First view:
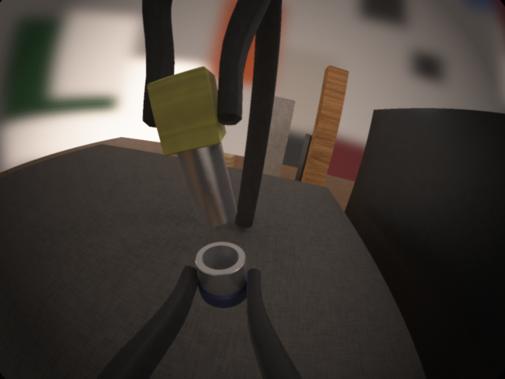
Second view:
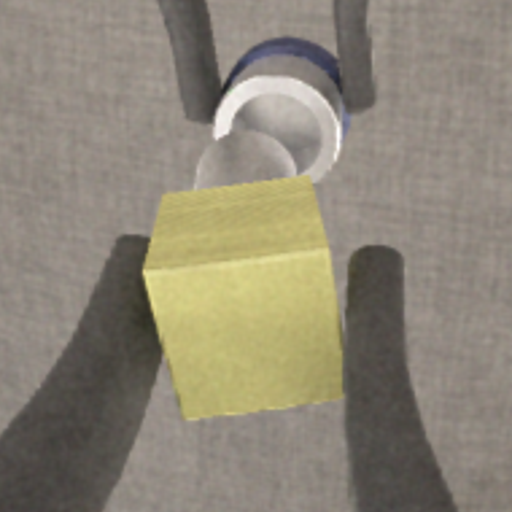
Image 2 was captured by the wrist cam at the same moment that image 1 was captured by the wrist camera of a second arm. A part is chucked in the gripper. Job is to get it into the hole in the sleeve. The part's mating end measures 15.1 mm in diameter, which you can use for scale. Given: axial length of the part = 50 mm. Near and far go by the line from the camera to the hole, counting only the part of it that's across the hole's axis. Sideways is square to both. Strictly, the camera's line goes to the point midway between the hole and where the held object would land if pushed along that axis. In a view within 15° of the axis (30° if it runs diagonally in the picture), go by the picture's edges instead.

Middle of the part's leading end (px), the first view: (217, 214)
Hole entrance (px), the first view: (220, 256)
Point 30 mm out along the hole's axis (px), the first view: (214, 195)
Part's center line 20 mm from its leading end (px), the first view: (203, 164)
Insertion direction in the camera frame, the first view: [0.00, 0.93, 0.37]
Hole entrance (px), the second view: (275, 137)
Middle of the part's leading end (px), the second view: (246, 177)
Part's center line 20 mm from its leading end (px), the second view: (248, 227)
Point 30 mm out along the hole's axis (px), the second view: (249, 208)
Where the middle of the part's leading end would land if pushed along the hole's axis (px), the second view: (267, 126)
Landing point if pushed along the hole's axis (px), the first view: (222, 260)

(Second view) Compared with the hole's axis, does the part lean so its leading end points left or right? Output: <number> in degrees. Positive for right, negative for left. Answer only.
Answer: -7.2

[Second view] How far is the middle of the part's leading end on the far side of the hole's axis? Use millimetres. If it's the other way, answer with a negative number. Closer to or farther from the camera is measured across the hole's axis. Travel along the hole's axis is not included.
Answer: -1.4

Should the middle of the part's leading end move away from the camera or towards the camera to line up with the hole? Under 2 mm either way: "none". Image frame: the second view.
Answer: none

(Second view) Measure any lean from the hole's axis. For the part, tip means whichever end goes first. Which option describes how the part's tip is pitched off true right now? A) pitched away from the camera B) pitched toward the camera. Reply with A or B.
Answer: A

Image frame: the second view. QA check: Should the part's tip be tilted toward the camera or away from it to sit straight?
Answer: The tip should be tilted 7.6° toward the camera.

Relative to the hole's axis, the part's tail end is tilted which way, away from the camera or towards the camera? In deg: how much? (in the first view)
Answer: 1.5° towards
